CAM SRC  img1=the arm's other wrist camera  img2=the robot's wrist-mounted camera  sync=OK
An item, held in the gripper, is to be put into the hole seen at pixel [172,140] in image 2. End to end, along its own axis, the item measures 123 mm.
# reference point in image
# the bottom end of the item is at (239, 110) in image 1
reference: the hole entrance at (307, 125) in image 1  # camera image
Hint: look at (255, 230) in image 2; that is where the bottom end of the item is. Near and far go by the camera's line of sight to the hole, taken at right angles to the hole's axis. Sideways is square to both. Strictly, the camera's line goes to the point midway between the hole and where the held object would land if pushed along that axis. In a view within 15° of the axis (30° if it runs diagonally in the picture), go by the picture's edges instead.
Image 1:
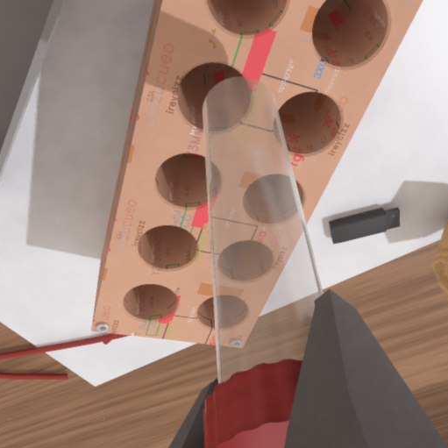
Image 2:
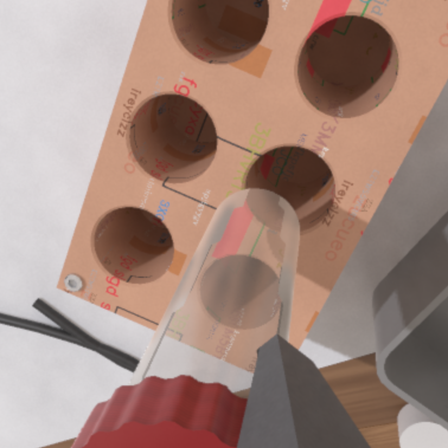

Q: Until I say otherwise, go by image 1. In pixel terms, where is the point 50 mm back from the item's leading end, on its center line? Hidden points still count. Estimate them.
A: (253, 203)

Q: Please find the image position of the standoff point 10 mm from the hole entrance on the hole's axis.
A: (312, 138)

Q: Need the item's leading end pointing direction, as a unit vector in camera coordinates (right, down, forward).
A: [-0.11, -0.72, 0.68]

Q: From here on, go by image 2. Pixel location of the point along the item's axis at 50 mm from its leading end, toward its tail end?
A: (234, 300)

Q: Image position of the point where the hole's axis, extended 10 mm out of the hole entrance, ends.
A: (164, 148)

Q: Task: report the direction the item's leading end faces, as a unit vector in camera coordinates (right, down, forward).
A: [0.18, -0.40, 0.90]

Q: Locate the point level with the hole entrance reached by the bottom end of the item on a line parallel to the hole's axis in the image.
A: (263, 207)

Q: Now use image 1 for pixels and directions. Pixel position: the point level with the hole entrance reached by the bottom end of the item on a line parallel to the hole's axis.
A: (234, 83)

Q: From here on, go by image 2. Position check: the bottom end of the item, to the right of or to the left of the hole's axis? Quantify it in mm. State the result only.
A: right, 34.9 mm

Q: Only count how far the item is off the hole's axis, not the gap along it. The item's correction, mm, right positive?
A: -34.9 mm

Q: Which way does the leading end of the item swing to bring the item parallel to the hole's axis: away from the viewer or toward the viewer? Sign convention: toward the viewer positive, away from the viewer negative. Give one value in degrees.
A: +3

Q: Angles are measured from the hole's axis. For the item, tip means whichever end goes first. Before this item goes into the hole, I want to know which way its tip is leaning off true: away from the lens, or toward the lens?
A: Away from the lens

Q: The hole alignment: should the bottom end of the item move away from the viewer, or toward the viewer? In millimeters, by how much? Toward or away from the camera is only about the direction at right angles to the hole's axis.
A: toward, 3.7 mm

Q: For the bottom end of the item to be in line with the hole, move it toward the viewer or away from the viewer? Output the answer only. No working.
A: toward
